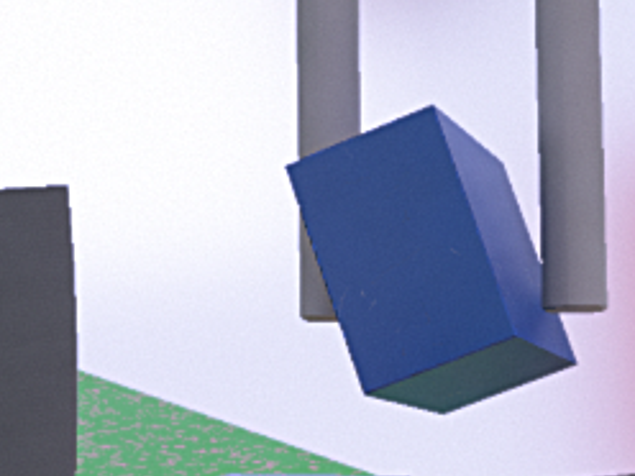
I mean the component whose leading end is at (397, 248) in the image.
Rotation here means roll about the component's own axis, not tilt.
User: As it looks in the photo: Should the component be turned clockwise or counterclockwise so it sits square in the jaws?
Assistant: clockwise
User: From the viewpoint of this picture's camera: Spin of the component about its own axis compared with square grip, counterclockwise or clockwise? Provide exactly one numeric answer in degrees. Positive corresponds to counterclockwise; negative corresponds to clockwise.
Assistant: 18.9
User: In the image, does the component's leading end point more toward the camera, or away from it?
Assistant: toward
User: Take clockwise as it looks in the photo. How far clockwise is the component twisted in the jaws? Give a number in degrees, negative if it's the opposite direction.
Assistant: -18.9
